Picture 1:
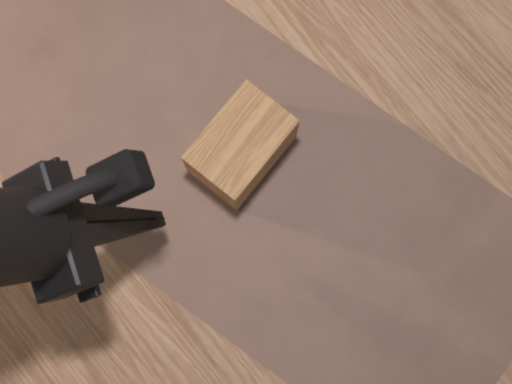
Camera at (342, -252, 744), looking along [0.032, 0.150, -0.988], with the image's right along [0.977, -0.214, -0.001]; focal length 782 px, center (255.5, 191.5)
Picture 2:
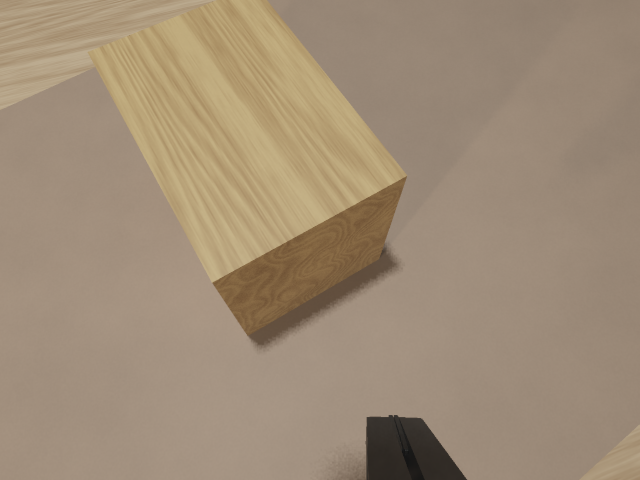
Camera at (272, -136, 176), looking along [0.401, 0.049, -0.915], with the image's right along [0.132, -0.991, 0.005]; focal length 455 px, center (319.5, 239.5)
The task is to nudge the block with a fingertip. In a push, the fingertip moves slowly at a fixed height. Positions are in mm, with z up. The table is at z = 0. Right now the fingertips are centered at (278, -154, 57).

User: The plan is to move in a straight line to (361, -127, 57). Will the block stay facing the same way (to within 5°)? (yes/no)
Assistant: no

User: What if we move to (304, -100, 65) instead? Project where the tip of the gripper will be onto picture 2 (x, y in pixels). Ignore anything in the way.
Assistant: (191, 285)

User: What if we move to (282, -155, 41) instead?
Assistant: (389, 412)

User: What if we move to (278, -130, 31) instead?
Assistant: (298, 417)

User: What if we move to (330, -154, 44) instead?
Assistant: (397, 251)
